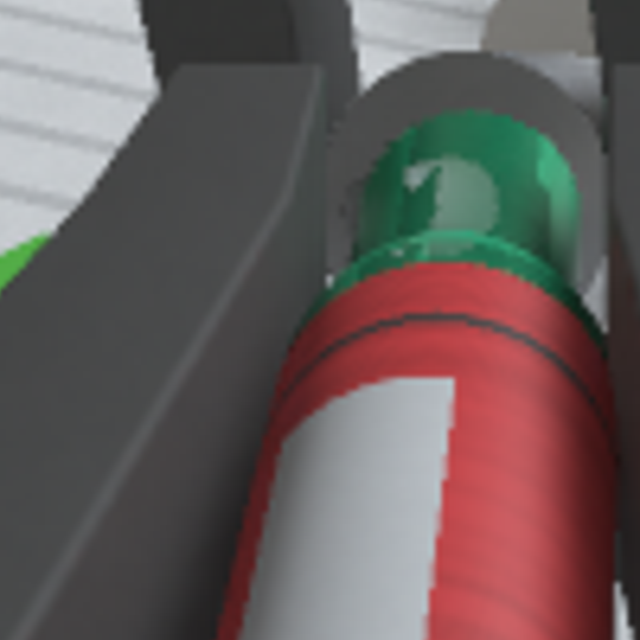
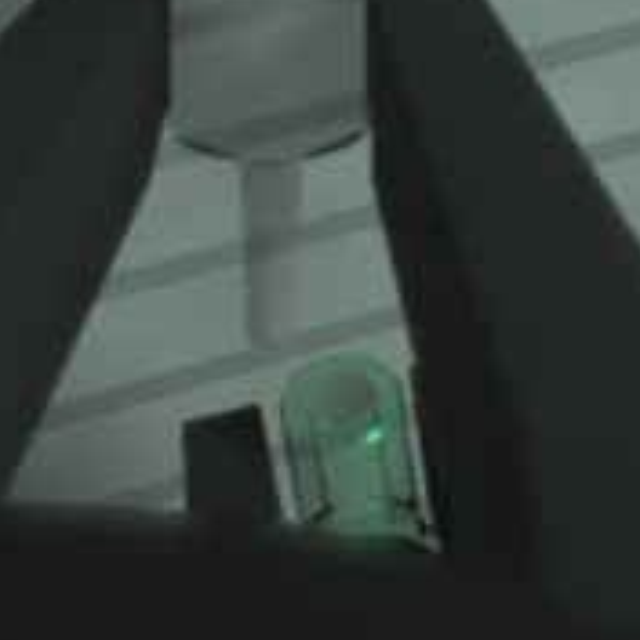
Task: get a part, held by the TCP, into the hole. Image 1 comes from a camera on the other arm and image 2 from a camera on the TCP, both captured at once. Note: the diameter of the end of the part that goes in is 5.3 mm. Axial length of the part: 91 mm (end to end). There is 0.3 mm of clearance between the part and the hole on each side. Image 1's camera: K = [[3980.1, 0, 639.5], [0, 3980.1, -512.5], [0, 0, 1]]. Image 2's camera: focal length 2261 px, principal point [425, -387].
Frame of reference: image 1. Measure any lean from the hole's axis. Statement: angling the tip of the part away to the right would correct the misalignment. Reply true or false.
true
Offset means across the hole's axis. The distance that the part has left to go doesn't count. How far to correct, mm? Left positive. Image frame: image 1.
-4.5 mm
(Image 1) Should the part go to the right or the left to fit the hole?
It should go to the right.
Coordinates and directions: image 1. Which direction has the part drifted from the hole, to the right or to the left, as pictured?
It has drifted to the left.
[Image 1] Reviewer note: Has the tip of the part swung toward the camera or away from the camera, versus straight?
The tip has swung 16° toward the camera.
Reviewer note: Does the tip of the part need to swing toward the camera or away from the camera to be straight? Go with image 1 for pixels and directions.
The tip needs to swing 16° away from the camera.
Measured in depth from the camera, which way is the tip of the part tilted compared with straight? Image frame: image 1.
Toward the camera
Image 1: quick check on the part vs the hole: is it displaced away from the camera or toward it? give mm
away from the camera, 3.2 mm
